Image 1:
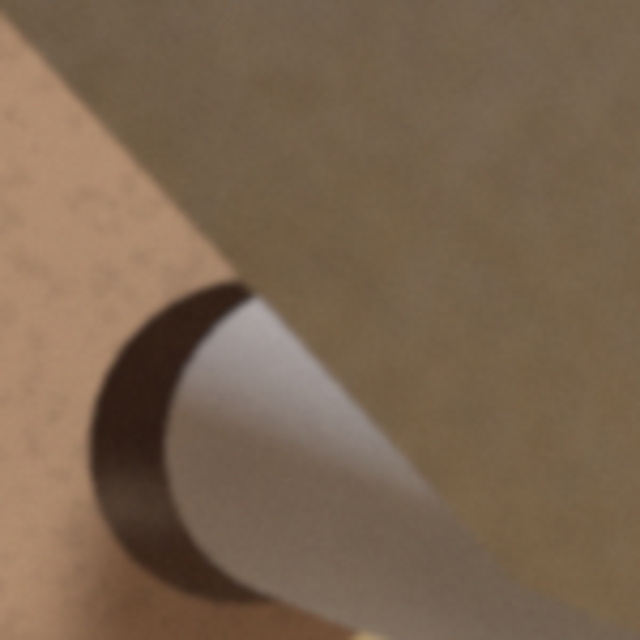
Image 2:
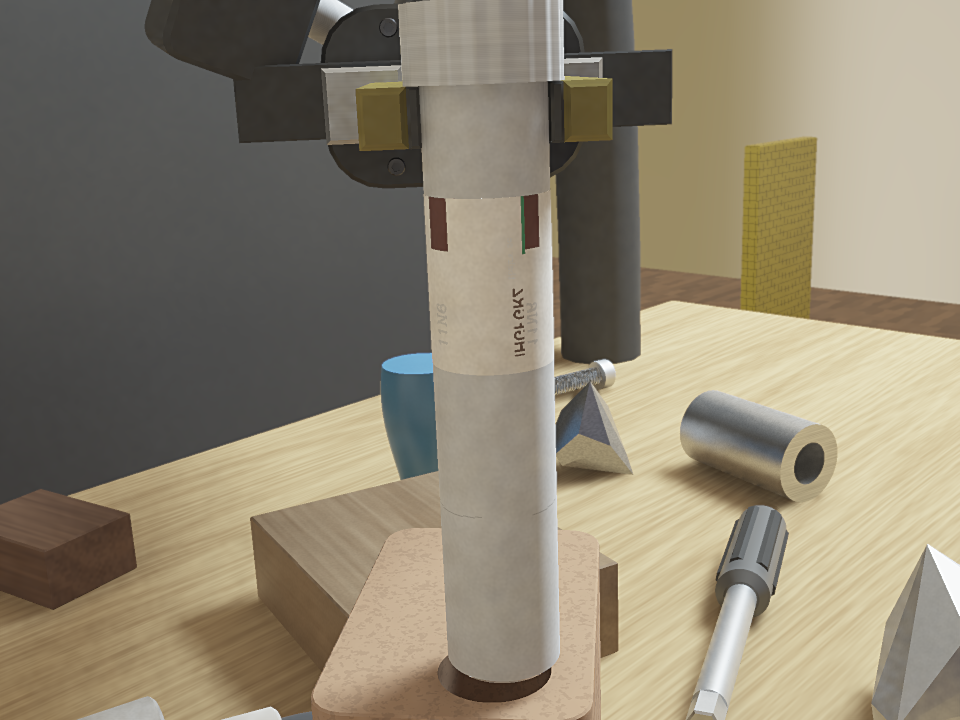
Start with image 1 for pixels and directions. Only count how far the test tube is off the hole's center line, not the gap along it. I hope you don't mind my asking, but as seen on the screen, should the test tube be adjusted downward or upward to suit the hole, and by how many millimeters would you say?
Downward, 1.7 mm

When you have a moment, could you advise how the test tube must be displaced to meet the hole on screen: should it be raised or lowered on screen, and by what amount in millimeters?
Lowered, 1.7 mm

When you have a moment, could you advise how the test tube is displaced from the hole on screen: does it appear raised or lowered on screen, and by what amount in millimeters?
Raised, 1.7 mm

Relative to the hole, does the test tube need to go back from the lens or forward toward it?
Forward toward the lens, 0.8 mm.
